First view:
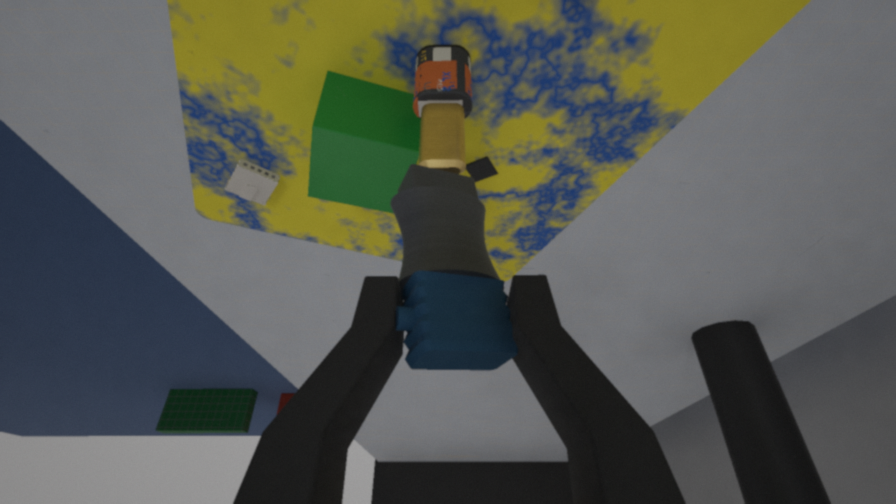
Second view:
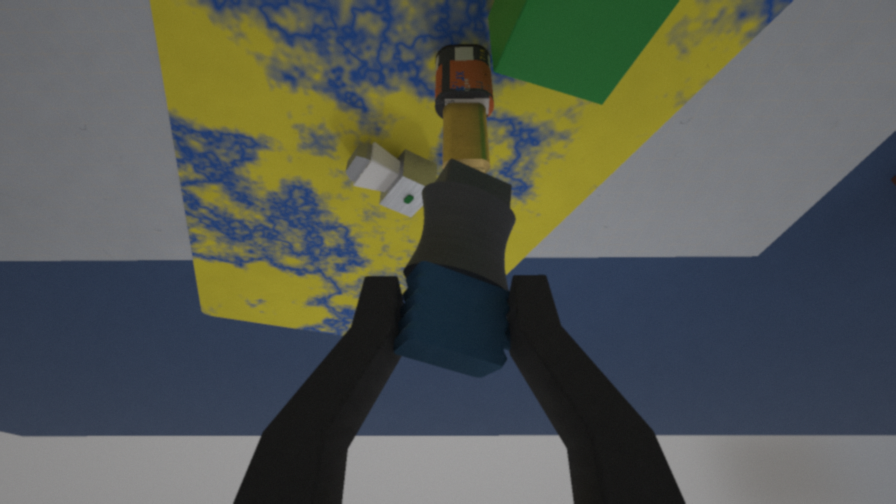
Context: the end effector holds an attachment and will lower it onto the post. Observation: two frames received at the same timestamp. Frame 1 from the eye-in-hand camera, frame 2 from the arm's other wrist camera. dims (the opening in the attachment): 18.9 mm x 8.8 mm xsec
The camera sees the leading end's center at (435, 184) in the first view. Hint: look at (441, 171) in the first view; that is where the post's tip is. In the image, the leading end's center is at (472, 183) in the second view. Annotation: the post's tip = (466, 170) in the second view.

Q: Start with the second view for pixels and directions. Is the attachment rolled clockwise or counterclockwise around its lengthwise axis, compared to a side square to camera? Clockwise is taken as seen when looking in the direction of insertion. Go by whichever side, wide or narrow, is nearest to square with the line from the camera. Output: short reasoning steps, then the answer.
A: Across its leading end, its midline runs from (442, 170) to (502, 196)
Square to the camera, that would run from (439, 179) to (506, 188)
So it's rolled about 22° clockwise
Final answer: Clockwise
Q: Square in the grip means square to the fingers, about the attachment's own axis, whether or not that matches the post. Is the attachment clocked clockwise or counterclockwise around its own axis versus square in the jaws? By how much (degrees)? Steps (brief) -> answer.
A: Across its leading end, its midline runs from (442, 170) to (502, 196)
Square in the fingers, that would run from (439, 180) to (507, 186)
So it's rolled about 26° clockwise
Final answer: Clockwise, 26°
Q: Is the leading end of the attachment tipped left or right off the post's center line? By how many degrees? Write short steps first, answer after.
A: Leading end at (472, 183)
50 mm back along its center line: (455, 304)
If it were straight, that would be at (478, 306)
The difference has a component of 22.6 px left
At about 3.31 px/mm, that's 22.6 / 3.31 = 6.8 mm
Its back end leans asin(6.8 / 50) = 8° that way, so its leading end points right
Final answer: Right, 8°
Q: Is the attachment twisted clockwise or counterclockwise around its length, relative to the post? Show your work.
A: Across its leading end, its midline runs from (442, 170) to (502, 196)
Matched to the post, that would run from (439, 180) to (507, 186)
So it's rolled about 26° clockwise
Final answer: Clockwise
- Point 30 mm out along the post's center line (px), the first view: (441, 235)
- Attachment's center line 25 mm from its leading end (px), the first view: (444, 239)
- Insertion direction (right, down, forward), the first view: [0.00, -0.83, 0.56]
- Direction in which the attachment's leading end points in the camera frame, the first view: [-0.14, -0.83, 0.55]
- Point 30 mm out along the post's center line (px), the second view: (468, 235)
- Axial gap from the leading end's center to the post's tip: 6.6 mm
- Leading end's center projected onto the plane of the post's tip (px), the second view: (472, 170)
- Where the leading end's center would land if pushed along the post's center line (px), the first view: (436, 171)
